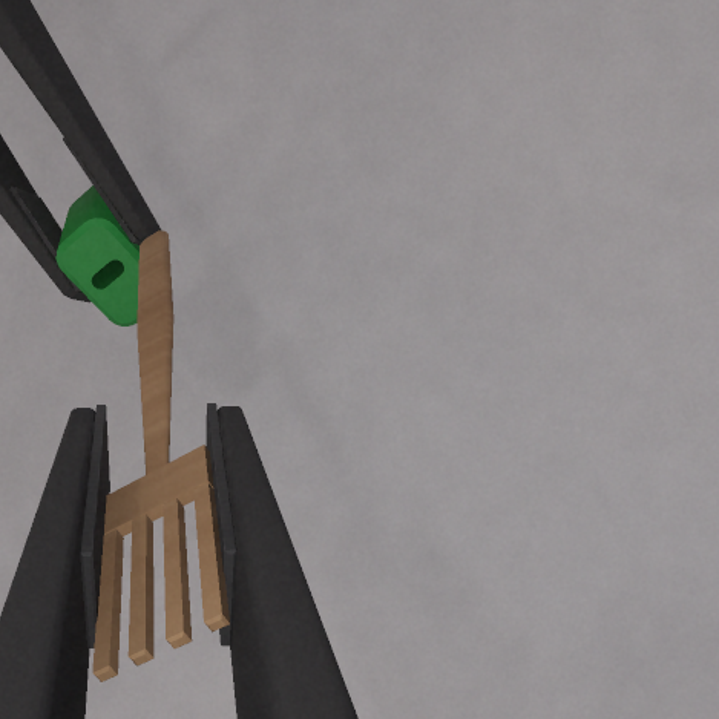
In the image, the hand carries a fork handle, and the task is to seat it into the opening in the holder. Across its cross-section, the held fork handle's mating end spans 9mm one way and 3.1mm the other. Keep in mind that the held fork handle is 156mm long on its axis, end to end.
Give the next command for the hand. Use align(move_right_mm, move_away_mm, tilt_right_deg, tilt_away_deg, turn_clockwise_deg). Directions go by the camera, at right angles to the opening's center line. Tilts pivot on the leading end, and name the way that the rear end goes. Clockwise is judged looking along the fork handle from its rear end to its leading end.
align(-12.5, 12.1, 0, 0, -9)
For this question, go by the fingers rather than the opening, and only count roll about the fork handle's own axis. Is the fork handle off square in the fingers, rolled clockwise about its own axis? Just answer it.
no
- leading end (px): (154, 237)
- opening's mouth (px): (107, 274)
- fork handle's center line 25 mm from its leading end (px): (154, 268)
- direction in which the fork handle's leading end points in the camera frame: [-0.02, -0.53, 0.84]
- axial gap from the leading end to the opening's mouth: 0.7 mm
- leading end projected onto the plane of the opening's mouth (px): (154, 236)
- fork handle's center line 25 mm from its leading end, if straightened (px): (154, 268)
